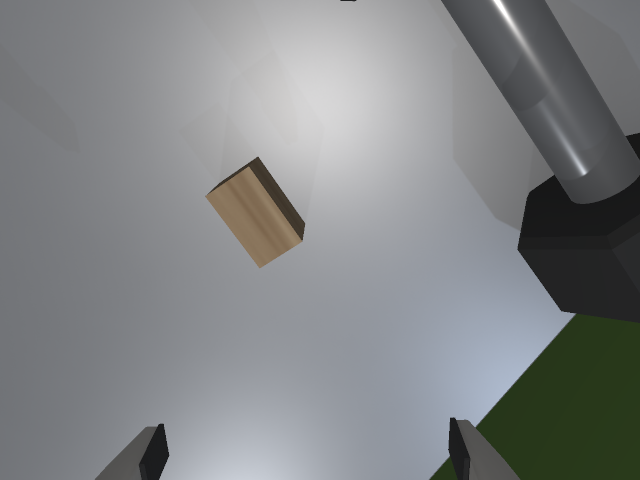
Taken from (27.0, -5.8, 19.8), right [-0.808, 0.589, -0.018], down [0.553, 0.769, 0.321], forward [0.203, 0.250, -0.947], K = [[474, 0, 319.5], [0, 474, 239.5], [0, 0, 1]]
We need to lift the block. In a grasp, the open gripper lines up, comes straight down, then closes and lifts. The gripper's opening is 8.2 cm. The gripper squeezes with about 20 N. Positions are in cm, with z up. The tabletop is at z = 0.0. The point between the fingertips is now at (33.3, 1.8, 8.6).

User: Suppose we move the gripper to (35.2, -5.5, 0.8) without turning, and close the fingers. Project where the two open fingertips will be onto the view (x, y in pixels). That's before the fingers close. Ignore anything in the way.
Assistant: (76, 212) and (272, 205)

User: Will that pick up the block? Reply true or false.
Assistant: false

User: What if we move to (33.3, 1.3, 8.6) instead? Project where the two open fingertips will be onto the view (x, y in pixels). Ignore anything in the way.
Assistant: (156, 428) and (440, 422)
